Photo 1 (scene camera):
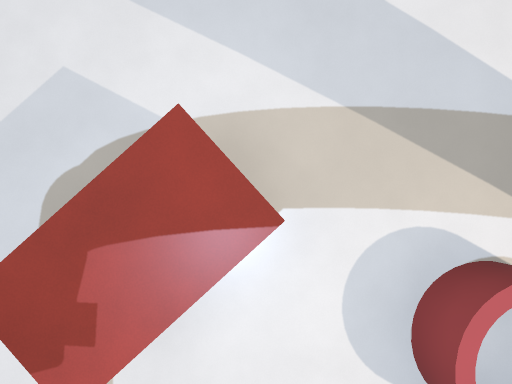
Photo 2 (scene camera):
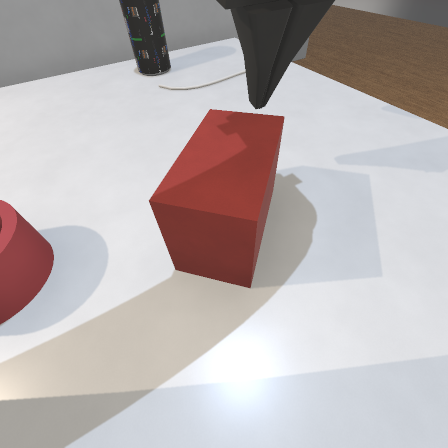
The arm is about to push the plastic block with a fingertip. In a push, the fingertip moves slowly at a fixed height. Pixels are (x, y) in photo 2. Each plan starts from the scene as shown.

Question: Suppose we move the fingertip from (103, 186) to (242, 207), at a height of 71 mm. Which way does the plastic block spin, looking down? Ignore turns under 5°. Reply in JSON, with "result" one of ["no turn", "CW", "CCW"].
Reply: {"result": "CCW"}

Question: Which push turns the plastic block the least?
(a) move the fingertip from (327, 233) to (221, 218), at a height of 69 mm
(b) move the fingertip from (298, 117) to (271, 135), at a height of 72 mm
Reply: (b)
